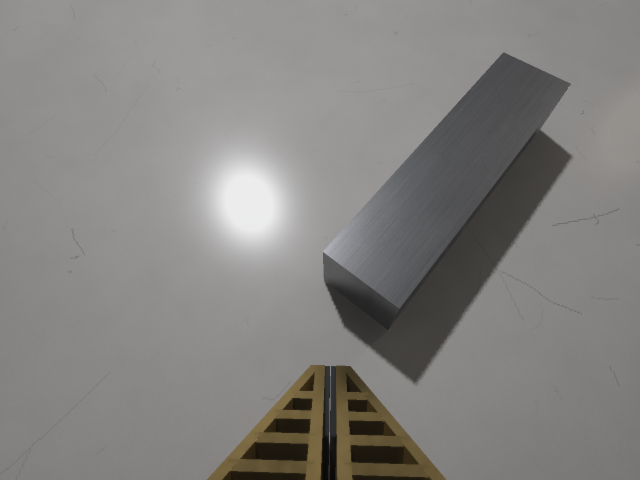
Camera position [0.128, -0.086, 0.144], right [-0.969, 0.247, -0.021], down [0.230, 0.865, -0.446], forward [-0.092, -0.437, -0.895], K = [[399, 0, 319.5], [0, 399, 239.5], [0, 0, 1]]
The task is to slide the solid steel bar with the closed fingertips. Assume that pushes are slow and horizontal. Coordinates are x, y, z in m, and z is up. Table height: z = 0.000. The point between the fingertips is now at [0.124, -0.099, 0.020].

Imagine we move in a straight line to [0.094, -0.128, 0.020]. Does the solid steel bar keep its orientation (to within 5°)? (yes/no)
yes

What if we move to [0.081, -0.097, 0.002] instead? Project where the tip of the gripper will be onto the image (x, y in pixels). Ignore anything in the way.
[454, 365]
